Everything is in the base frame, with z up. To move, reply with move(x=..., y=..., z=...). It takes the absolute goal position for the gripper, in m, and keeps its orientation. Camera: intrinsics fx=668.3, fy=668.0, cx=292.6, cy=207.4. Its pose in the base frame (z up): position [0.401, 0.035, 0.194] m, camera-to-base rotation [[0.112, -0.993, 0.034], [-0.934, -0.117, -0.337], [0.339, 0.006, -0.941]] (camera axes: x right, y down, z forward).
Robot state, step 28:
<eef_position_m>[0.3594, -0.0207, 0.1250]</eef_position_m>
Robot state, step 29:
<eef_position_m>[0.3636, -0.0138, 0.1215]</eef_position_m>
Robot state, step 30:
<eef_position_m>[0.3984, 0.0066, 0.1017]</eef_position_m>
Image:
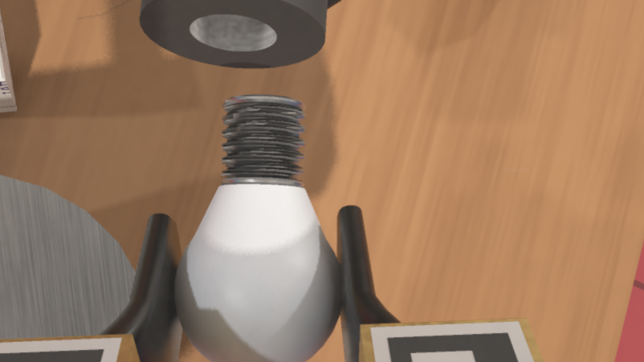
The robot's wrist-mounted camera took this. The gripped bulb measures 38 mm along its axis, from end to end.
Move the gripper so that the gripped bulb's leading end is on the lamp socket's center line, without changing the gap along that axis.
move(x=0.3982, y=0.0114, z=0.1000)
